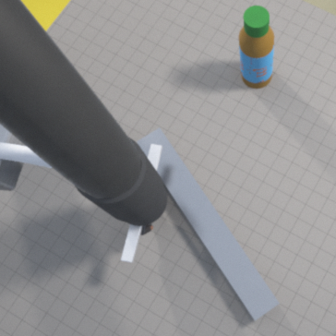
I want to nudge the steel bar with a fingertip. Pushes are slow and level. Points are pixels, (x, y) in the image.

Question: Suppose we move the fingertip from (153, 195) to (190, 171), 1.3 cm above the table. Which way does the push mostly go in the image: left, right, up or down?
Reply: right

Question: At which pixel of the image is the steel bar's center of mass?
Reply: (205, 220)

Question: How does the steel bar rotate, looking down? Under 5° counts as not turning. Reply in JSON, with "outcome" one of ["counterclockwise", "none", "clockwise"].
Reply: {"outcome": "clockwise"}
